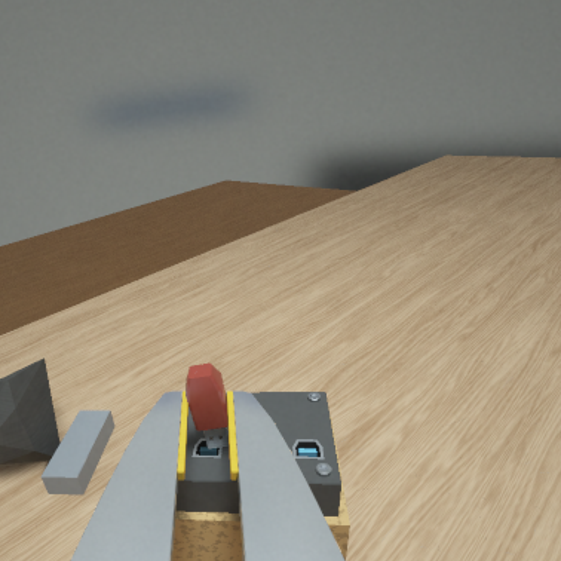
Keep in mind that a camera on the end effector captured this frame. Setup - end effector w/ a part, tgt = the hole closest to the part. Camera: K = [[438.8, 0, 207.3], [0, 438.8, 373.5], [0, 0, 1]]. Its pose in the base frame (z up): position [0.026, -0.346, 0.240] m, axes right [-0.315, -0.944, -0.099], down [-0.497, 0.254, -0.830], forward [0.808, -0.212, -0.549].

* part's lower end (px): [218, 440]
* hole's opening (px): [208, 448]
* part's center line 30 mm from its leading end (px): [203, 382]
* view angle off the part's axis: 43 degrees
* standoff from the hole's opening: 2.4 mm
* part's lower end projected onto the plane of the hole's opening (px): [219, 445]
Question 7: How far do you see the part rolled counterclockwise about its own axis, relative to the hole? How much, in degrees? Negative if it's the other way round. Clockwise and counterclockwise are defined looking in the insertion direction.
6
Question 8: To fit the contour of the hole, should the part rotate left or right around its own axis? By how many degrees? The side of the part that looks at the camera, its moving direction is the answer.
left, 6 degrees
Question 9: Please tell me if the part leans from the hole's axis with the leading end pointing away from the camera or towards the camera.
away
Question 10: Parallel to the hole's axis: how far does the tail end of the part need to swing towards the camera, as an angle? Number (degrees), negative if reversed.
-5
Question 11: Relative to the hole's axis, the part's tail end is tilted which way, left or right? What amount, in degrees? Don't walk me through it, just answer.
left, 6 degrees
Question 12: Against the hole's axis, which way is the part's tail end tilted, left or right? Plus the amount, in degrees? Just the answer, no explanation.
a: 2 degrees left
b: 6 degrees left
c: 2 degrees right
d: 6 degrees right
b
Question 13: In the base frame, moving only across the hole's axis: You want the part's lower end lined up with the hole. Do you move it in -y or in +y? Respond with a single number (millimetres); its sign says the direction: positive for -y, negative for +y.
-4.3
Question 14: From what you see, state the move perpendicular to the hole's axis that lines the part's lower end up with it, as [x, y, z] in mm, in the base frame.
[0.4, 4.3, 0.0]
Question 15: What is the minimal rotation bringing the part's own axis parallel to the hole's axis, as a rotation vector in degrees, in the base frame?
[7, 4, 0]
